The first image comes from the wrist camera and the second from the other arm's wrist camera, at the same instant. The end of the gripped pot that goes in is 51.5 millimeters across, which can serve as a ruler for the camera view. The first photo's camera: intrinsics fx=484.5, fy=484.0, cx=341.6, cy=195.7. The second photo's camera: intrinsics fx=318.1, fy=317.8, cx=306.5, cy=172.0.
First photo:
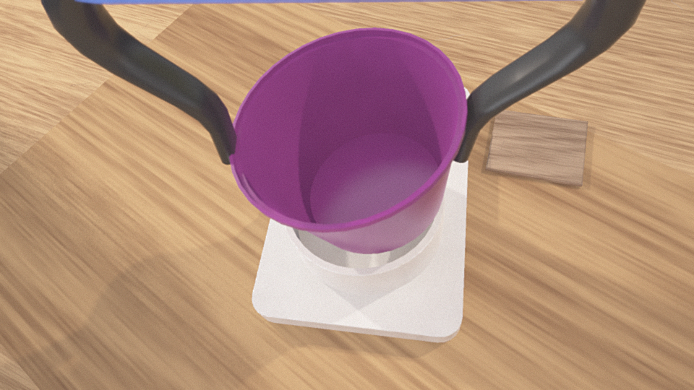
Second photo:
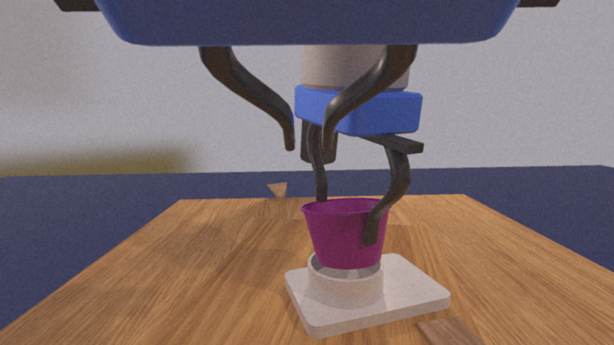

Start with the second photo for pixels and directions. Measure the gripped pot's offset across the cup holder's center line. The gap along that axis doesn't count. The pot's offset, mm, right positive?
3 mm
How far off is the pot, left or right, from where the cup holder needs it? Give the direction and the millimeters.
3 mm right
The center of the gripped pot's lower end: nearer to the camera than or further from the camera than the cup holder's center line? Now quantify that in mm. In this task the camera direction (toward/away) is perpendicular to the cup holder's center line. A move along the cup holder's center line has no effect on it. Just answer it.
nearer, 5 mm
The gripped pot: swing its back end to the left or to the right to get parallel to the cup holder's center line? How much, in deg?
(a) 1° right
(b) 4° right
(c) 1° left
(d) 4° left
b
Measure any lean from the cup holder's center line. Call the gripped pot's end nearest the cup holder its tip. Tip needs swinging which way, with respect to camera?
Away from the camera.
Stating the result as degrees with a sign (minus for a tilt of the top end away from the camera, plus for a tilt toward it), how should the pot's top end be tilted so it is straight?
+7°
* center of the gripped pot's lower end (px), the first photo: (374, 189)
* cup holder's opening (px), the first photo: (361, 196)
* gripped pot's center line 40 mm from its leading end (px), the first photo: (344, 125)
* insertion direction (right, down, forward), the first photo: [0.14, 0.47, 0.87]
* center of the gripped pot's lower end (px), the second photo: (348, 257)
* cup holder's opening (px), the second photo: (345, 261)
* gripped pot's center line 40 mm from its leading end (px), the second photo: (345, 209)
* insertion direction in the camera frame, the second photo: [0.02, 0.98, 0.19]
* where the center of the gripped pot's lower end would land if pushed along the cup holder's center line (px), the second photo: (348, 264)
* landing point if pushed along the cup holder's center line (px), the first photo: (375, 196)
